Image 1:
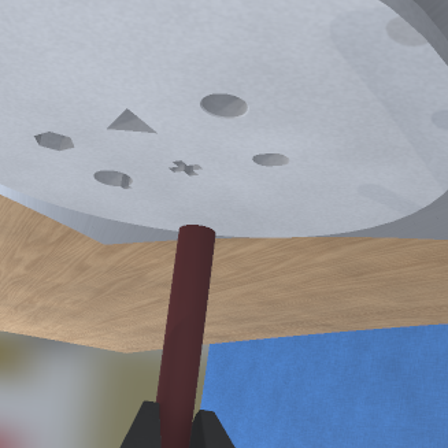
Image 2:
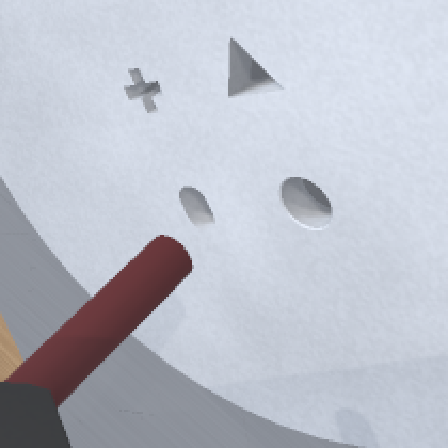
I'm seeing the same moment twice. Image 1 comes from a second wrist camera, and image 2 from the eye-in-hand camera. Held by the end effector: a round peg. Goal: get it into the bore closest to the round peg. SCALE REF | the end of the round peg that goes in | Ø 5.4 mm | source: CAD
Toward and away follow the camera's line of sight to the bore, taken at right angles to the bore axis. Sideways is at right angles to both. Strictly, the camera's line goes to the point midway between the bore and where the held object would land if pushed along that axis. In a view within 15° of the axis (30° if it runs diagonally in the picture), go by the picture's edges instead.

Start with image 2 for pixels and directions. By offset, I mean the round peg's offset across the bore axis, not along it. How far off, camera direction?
1.7 mm too far from the camera.

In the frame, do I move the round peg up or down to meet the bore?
down

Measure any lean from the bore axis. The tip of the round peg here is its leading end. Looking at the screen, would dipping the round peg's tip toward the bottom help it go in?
Yes
